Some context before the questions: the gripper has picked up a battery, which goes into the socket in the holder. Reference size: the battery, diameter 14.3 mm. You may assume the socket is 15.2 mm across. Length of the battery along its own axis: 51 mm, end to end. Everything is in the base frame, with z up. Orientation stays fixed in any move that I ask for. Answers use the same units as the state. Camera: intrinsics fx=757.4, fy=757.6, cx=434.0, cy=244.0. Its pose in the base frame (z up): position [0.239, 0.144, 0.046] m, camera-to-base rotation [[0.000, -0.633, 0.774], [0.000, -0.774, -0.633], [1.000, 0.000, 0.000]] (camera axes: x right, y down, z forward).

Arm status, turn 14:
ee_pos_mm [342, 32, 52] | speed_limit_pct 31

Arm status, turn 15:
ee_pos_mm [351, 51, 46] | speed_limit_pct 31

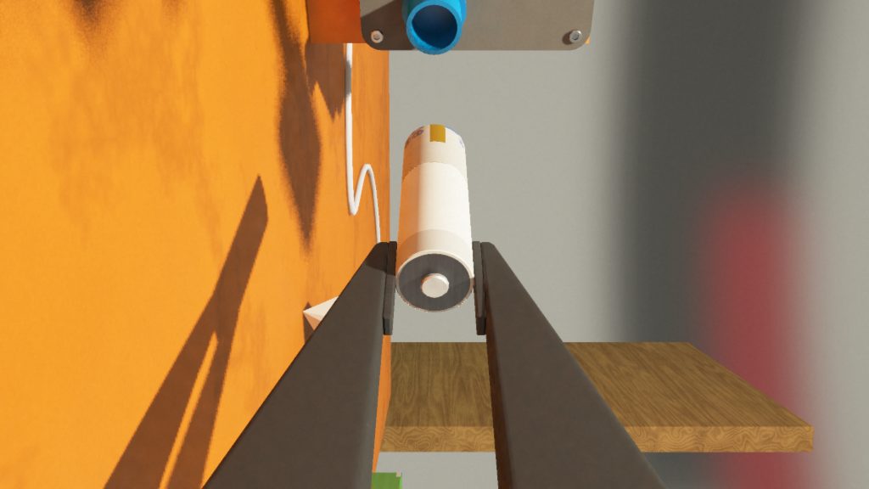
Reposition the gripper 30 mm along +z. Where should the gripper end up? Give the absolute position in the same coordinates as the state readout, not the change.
[351, 51, 76]
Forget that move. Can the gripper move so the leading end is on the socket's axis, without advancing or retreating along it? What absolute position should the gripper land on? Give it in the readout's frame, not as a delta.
[351, 51, 46]
